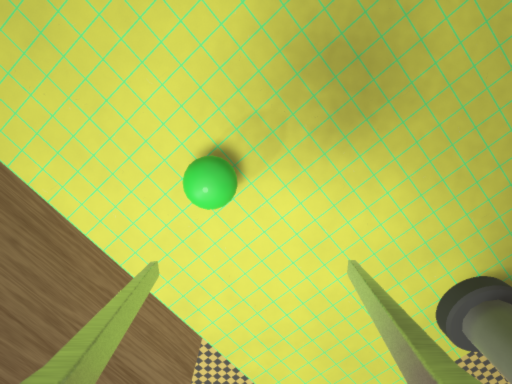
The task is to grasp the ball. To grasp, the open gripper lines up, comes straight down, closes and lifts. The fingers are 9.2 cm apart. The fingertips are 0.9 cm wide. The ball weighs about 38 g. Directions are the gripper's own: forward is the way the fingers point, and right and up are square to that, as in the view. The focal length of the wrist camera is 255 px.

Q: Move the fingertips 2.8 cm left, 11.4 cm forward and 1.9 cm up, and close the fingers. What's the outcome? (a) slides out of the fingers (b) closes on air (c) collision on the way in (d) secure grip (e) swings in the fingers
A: d

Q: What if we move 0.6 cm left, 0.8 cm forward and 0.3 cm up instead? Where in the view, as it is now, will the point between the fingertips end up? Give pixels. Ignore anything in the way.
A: (242, 253)

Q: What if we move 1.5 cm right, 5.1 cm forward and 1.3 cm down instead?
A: (275, 242)

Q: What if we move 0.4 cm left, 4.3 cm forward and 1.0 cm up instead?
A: (248, 215)

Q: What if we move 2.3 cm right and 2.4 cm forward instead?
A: (293, 244)
